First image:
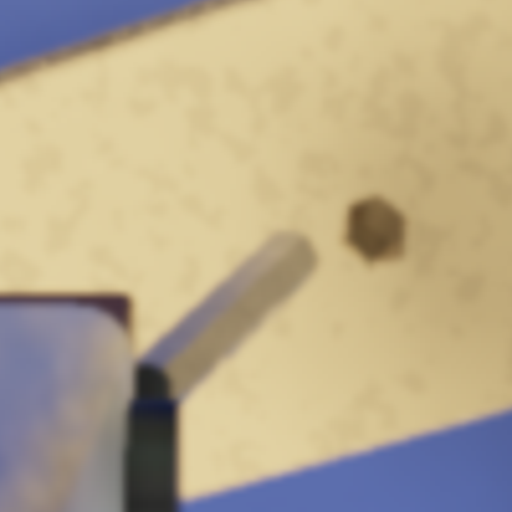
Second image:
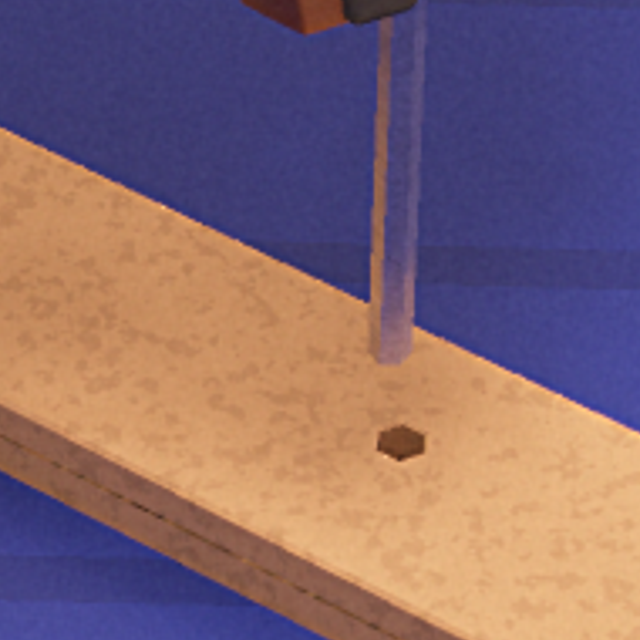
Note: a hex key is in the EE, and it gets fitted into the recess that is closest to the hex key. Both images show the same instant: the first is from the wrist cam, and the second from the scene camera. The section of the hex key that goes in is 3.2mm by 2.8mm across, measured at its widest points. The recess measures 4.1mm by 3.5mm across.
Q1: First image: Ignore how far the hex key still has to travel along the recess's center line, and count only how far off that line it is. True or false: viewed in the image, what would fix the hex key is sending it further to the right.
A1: True
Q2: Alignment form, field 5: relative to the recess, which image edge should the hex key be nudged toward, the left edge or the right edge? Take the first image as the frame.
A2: Right edge
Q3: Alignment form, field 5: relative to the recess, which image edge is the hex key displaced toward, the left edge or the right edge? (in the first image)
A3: Left edge
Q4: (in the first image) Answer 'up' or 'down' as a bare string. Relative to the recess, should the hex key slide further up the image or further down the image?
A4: down
